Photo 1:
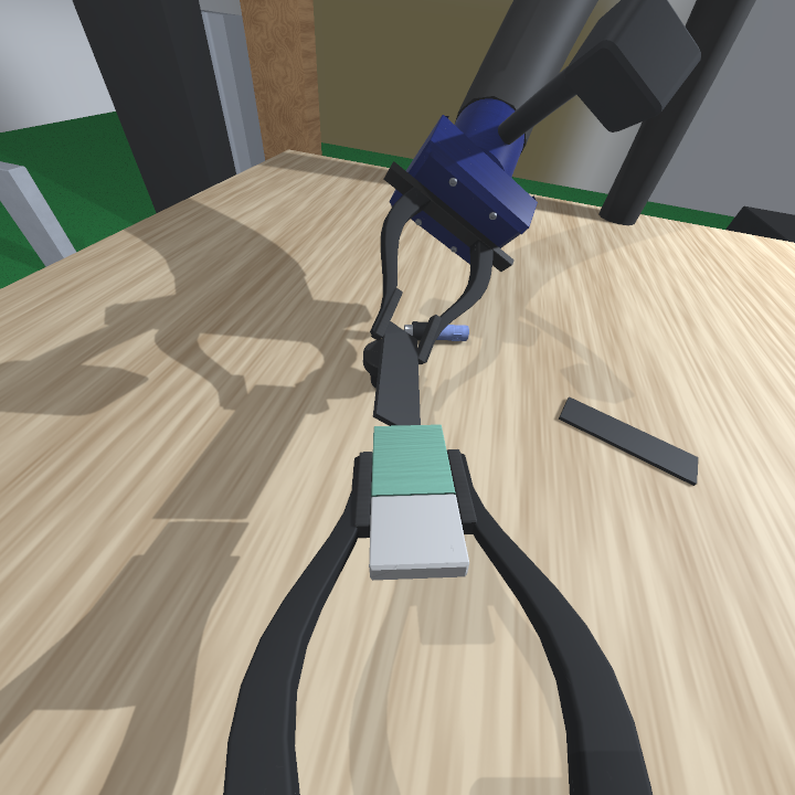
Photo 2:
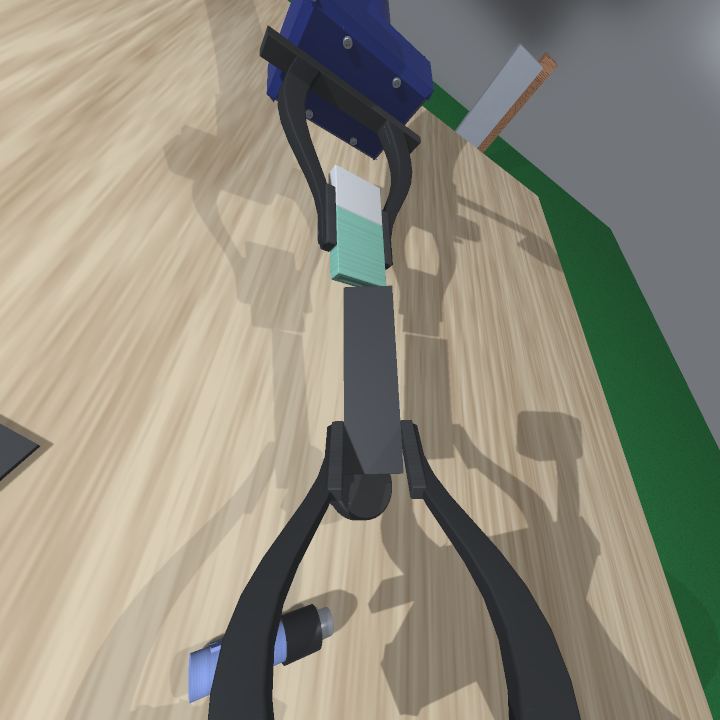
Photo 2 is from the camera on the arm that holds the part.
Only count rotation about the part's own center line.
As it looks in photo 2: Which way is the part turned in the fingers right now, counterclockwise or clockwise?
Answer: Counterclockwise
